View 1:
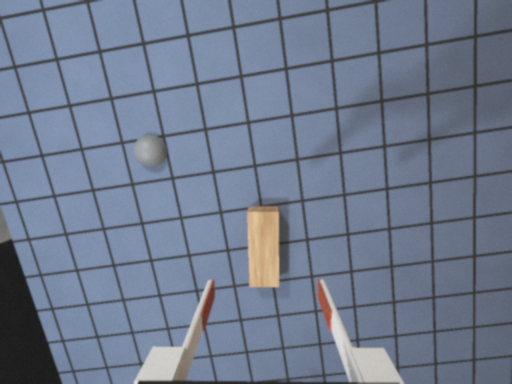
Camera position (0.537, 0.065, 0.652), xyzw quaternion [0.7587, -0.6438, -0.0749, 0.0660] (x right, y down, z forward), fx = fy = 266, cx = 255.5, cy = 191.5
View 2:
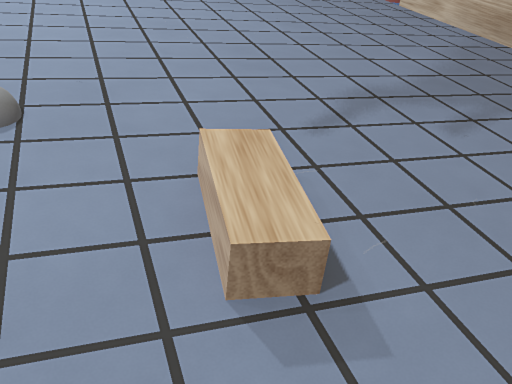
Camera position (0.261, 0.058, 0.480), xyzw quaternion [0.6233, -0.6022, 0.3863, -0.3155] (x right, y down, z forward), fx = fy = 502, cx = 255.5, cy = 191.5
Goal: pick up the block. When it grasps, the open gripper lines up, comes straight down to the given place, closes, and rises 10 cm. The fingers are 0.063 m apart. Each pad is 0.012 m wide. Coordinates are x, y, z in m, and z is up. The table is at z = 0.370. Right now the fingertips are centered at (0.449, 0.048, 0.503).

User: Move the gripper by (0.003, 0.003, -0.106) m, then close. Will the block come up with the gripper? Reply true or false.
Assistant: false
